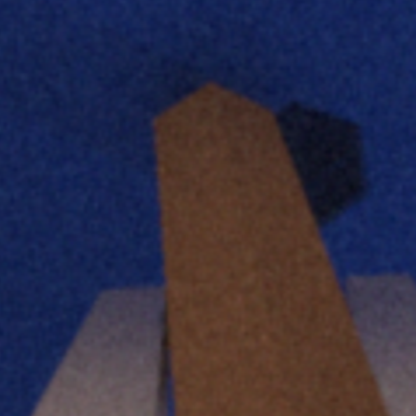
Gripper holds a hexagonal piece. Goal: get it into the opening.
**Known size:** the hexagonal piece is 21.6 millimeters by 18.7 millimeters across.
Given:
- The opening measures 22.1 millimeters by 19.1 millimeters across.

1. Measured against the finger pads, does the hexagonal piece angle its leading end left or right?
left

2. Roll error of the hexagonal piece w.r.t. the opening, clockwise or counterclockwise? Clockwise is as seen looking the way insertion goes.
clockwise

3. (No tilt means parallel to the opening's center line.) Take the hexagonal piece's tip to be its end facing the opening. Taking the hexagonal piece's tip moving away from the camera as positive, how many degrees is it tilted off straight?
2°

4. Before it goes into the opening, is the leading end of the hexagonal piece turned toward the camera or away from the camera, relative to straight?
away

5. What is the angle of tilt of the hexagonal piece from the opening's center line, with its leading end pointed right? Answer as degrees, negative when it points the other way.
-3

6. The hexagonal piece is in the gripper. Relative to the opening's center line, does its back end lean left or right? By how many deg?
right, 3°

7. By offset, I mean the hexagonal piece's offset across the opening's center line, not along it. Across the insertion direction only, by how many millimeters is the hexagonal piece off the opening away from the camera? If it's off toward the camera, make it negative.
-6 mm

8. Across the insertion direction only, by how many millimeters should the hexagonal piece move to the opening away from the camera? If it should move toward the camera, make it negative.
+6 mm

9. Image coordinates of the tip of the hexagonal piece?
(214, 147)

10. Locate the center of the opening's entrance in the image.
(301, 169)

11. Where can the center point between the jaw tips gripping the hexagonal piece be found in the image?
(256, 293)

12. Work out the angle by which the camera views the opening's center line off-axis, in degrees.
22°

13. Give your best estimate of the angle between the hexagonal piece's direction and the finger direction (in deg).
16°

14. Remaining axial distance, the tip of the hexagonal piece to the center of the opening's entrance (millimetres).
1 mm

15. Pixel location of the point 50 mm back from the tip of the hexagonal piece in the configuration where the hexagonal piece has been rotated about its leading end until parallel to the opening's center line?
(219, 287)

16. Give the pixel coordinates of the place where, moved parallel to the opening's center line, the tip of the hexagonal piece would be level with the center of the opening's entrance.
(214, 145)
